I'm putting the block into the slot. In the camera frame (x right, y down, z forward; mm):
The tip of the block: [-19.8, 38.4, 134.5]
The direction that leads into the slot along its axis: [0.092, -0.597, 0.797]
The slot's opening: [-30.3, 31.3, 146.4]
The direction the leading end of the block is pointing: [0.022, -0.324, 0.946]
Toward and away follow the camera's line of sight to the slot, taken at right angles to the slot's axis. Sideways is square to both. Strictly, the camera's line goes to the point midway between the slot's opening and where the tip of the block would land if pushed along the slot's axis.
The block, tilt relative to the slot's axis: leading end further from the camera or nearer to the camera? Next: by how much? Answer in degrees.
18° further
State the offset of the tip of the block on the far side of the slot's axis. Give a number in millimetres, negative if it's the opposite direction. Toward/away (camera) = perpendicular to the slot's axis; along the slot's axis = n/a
-4.7
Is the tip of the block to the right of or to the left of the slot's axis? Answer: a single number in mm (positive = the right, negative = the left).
10.9
